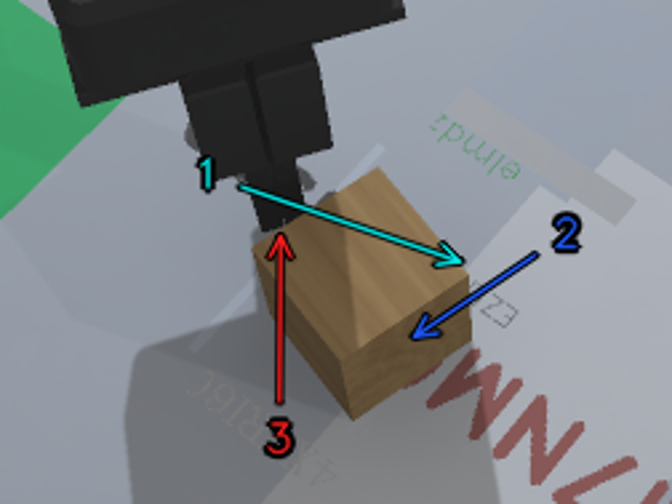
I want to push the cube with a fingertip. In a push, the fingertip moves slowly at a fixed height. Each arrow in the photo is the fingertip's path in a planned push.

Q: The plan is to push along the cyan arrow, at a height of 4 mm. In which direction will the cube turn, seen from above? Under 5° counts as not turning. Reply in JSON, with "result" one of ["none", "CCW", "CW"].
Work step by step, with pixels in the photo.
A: The push goes from (240, 186) to (459, 261).
In the photo, it goes mostly right.
The center of mass is at (365, 295). Projected to the push's height, it's at (369, 321).
The push's line passes above the center of mass.
Pushing right, above the center of mass, turns it clockwise.
Answer: {"result": "CW"}
